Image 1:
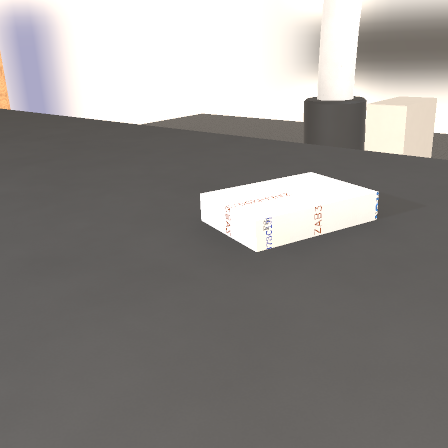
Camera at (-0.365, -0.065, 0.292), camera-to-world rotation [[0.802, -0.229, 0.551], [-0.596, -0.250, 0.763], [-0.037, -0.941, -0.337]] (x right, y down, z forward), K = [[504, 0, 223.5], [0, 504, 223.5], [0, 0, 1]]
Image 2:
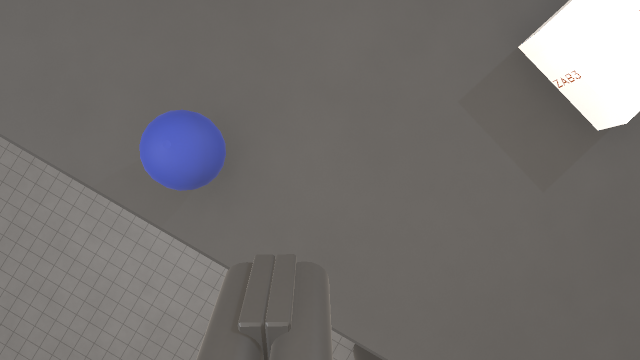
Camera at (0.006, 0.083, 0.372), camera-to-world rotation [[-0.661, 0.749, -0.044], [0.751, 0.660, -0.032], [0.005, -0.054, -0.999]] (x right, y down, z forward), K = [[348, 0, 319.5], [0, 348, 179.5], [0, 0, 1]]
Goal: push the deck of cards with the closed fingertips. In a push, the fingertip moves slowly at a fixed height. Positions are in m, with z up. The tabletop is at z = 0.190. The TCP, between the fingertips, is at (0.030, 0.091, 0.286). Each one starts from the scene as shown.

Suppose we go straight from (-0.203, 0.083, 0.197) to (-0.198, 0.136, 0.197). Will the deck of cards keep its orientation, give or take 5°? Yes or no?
No

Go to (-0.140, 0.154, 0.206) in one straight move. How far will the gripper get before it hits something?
About 0.183 m

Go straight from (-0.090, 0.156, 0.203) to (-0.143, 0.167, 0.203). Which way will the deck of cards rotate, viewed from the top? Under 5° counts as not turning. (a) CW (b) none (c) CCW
c

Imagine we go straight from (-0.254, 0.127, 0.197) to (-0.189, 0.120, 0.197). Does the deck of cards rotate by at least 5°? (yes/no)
yes

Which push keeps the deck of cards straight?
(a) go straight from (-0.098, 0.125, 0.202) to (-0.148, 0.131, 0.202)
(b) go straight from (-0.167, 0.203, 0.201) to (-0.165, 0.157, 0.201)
(b)
